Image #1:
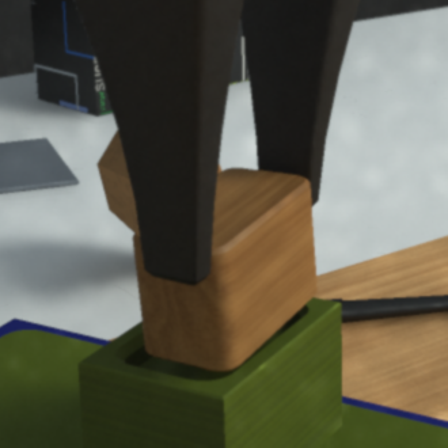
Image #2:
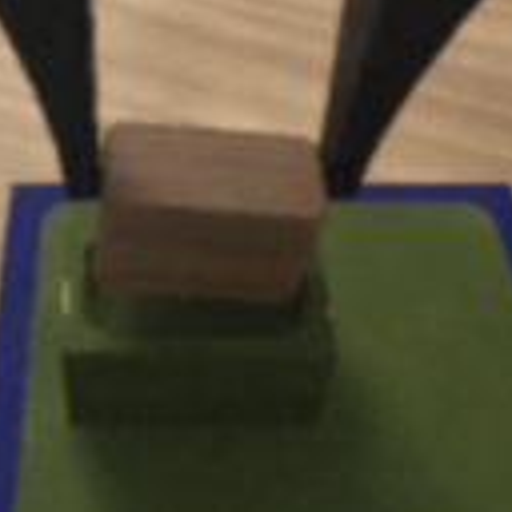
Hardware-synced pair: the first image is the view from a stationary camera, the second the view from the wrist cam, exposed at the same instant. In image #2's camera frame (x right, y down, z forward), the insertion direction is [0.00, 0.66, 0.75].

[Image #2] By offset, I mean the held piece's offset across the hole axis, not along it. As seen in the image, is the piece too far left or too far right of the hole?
Too far left

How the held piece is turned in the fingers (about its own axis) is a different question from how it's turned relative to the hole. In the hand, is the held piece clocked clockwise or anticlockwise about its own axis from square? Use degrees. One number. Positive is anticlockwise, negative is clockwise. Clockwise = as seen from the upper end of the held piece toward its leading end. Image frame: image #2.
-1.4

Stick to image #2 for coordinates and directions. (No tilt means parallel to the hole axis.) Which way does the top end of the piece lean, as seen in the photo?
Right

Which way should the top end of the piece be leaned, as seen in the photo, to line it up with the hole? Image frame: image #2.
Left

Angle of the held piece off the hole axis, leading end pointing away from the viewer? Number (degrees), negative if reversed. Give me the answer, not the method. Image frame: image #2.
0.2

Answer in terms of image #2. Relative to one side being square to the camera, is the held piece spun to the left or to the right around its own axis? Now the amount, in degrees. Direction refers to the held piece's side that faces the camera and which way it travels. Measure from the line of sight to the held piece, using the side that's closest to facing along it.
Right, 11.5°

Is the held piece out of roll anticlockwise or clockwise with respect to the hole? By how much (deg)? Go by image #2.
Clockwise, 1.3°

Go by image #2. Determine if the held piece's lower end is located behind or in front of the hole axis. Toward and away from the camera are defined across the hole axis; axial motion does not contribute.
Behind

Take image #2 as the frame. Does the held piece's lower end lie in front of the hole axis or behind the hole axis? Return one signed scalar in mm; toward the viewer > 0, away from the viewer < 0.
-3.7
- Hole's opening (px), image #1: [214, 330]
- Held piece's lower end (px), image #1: [234, 321]
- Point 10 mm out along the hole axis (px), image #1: [213, 276]
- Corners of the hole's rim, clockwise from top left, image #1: [115, 356], [216, 287], [307, 305], [213, 380]
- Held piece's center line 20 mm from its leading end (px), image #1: [224, 214]
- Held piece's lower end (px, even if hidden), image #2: [194, 253]
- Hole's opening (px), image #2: [195, 280]
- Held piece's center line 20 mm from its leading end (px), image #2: [213, 173]
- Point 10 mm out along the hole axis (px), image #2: [198, 242]
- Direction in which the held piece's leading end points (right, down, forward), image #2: [-0.09, 0.65, 0.75]
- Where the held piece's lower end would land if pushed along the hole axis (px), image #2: [193, 262]
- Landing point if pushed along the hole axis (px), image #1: [234, 334]
